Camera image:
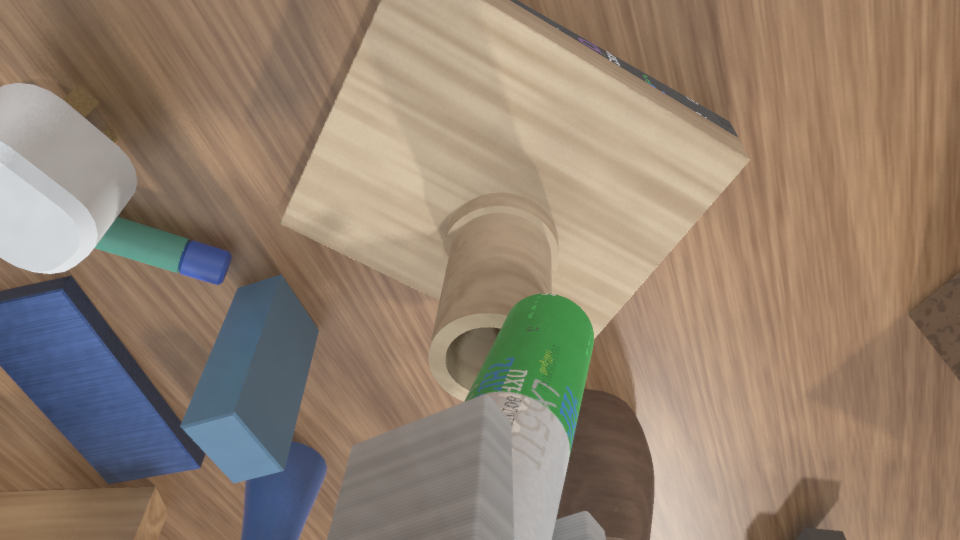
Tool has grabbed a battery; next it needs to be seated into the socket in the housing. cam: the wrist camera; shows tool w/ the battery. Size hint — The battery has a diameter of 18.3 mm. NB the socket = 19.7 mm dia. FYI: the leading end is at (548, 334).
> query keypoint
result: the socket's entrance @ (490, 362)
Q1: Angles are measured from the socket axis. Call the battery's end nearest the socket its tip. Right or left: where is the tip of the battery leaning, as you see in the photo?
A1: right

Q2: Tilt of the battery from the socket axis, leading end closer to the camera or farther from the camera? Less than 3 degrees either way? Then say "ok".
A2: Farther

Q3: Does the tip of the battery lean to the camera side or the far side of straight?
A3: It leans to the far side, by 12°.

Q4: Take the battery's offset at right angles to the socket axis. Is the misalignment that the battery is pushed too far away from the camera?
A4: No

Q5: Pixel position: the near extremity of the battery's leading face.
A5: (553, 293)

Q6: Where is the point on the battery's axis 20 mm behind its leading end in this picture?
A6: (531, 384)

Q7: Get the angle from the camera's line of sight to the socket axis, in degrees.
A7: 42

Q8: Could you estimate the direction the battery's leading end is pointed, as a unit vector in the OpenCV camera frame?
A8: [0.25, -0.35, 0.90]

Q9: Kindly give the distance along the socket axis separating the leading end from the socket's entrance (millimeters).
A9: 4

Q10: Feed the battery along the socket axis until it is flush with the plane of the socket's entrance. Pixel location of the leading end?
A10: (548, 323)

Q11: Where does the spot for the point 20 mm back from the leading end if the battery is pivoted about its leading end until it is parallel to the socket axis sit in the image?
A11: (549, 405)

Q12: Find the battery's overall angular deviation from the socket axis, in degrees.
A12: 16
